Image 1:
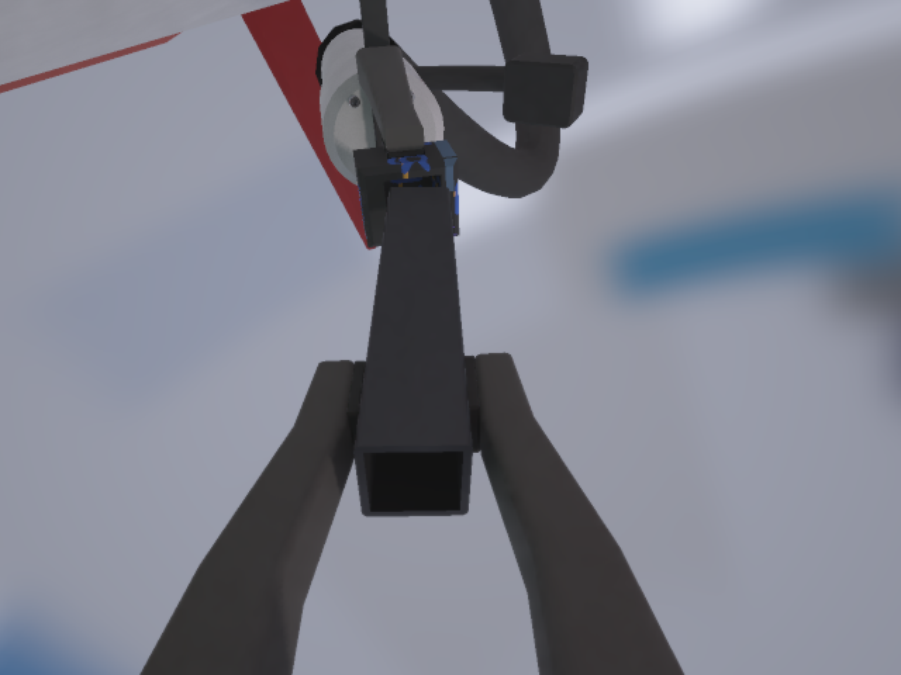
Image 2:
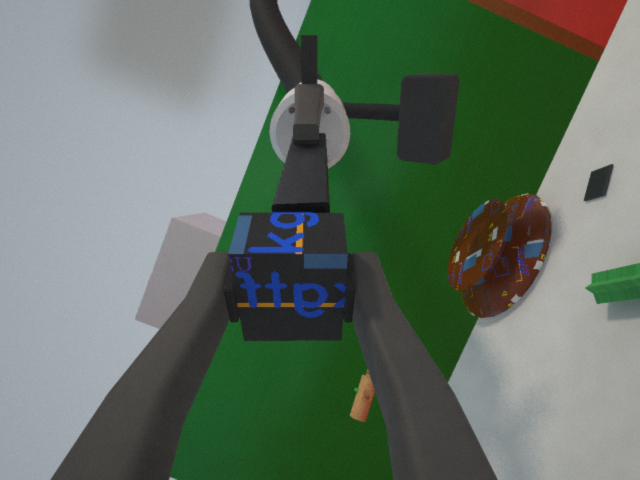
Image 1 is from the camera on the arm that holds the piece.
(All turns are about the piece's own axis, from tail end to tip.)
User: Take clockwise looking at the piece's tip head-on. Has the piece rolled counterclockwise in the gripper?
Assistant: Yes

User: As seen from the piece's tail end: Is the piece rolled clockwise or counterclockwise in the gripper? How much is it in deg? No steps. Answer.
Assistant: Clockwise, 3 deg
